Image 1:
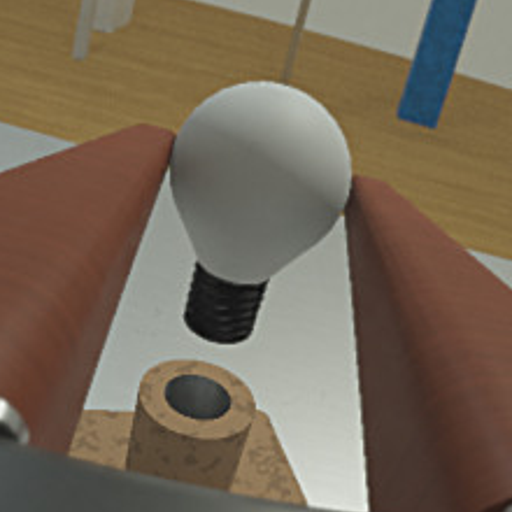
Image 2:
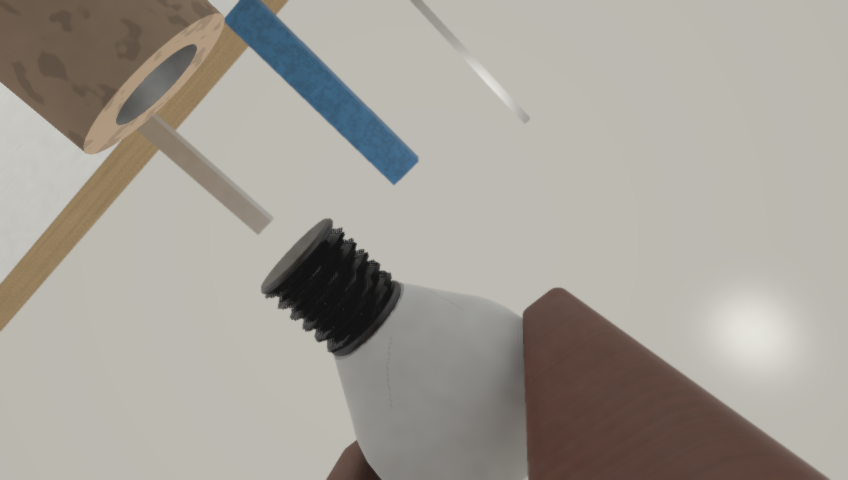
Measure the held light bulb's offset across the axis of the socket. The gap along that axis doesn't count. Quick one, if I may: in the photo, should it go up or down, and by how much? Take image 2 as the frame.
Up, 4.8 mm

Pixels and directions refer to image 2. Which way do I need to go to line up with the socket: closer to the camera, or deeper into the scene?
Deeper into the scene.

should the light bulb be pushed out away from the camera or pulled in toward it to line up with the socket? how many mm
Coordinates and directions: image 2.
pushed out away from the camera, 10.2 mm

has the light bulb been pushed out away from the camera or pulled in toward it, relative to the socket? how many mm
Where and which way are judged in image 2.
pulled in toward the camera, 10.2 mm
